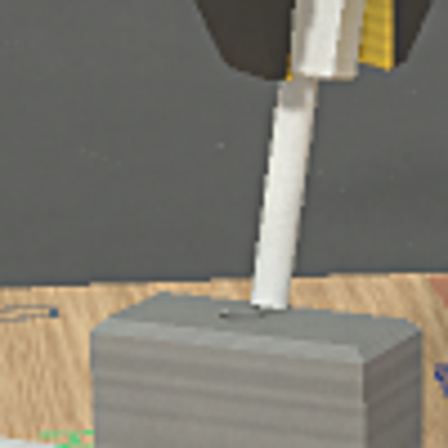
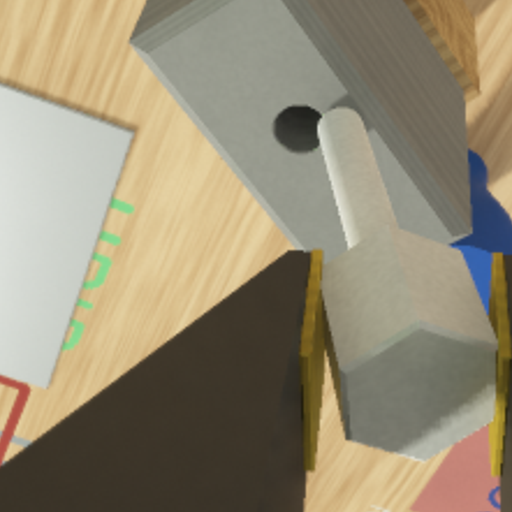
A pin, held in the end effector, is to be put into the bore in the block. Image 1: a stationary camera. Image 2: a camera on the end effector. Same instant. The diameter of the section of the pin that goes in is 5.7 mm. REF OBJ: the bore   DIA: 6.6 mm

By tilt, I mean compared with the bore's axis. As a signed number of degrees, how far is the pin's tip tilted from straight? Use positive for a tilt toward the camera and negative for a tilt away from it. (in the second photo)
-3°

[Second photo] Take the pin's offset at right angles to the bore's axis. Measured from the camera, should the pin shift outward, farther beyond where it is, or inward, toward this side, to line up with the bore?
Outward

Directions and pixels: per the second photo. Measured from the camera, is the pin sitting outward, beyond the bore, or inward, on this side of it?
Inward

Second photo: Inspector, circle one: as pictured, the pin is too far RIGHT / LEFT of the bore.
Right

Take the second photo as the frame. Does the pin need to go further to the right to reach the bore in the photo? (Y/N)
N

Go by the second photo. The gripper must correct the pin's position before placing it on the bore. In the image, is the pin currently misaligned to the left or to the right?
To the right

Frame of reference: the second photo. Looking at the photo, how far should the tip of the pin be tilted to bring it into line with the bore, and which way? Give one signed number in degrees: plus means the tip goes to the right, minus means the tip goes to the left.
11°

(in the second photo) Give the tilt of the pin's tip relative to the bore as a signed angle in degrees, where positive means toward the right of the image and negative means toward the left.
-11°

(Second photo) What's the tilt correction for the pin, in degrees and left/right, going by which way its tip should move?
11° right
